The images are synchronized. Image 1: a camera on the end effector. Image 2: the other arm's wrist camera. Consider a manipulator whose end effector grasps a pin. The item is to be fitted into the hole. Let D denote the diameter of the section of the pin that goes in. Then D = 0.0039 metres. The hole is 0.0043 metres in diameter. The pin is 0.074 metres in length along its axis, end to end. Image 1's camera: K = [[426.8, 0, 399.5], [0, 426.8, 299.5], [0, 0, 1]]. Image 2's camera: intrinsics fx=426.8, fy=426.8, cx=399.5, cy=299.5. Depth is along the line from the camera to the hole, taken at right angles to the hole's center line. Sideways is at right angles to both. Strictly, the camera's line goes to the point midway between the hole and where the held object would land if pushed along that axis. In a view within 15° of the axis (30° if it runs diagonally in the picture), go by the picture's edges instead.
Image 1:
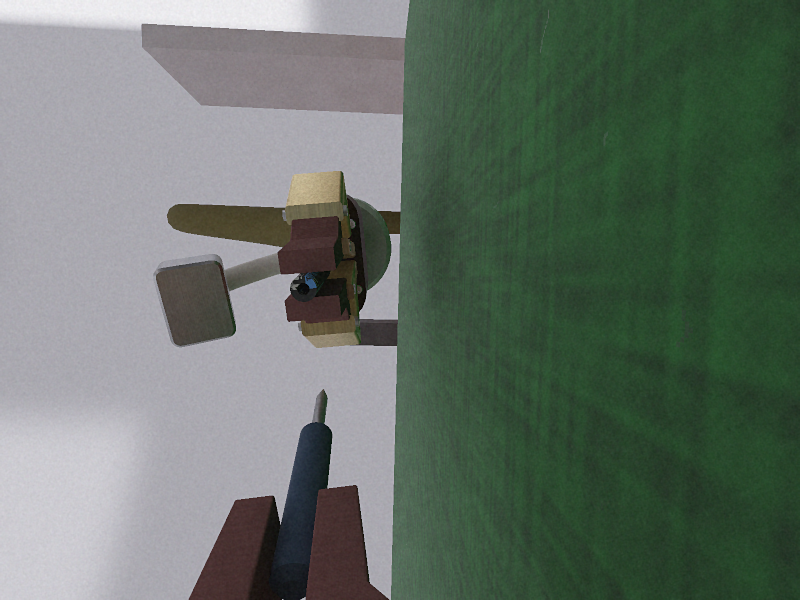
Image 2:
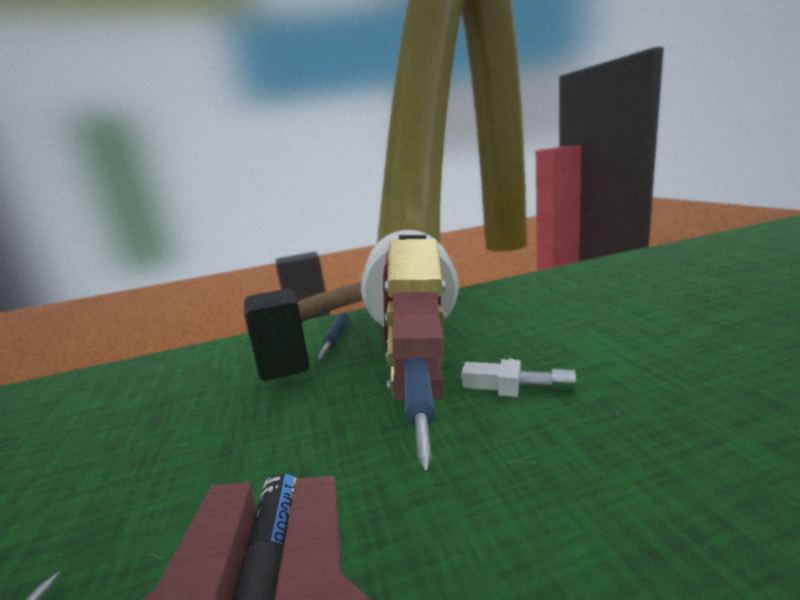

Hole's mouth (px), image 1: (303,289)
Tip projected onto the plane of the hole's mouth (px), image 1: (325,381)
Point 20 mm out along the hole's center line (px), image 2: (294,436)
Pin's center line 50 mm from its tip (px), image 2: (417,379)

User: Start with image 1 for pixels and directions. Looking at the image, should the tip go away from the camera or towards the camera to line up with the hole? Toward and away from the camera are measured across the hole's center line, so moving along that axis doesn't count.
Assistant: Towards
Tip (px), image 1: (323,389)
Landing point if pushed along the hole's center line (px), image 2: (429,489)
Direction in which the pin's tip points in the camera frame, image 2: [0.01, 0.29, -0.96]
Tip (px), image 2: (425,470)

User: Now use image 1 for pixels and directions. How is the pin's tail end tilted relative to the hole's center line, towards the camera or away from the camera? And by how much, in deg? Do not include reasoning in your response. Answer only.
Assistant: Away, 3°

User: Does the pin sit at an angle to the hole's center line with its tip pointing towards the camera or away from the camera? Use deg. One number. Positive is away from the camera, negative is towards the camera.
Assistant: -3
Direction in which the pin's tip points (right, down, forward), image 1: [-0.09, -0.31, 0.95]
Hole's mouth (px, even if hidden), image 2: (282,489)

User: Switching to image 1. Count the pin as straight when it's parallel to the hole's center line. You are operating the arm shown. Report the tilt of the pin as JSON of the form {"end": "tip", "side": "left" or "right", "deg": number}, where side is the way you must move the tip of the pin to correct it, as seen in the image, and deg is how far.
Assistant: {"end": "tip", "side": "right", "deg": 5}

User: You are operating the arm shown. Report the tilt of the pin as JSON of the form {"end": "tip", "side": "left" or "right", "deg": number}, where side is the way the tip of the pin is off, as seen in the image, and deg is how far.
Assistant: {"end": "tip", "side": "left", "deg": 5}

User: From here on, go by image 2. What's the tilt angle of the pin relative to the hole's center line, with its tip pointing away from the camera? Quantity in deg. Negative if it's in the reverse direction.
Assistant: -2

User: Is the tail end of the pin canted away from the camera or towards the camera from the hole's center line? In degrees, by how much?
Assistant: Away, 2°
